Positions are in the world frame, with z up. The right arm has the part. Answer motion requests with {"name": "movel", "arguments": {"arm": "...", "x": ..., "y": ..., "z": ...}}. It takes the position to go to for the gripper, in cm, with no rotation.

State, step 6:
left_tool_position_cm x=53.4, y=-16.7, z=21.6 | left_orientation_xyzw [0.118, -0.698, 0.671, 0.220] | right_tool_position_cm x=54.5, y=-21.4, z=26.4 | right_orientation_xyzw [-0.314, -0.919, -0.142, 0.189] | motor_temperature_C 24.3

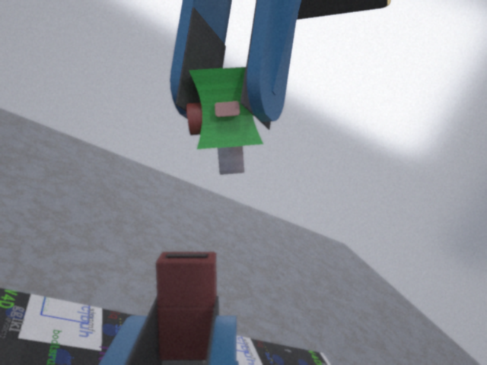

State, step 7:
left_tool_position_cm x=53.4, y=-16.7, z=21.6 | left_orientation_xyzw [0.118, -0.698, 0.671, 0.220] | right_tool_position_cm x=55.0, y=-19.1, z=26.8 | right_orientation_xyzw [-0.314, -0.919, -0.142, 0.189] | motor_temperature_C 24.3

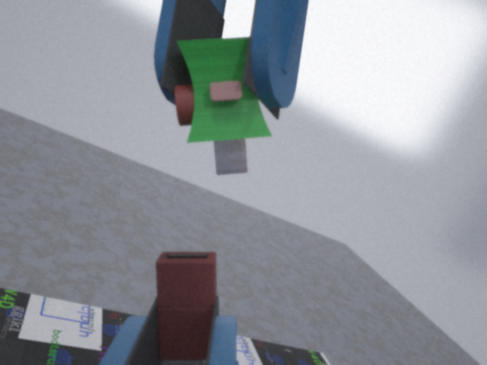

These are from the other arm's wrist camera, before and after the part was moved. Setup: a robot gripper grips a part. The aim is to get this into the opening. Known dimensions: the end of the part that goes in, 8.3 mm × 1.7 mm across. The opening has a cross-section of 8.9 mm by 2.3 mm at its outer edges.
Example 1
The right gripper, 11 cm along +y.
{"name": "movel", "arguments": {"arm": "right", "x": 55.0, "y": -8.1, "z": 26.8}}
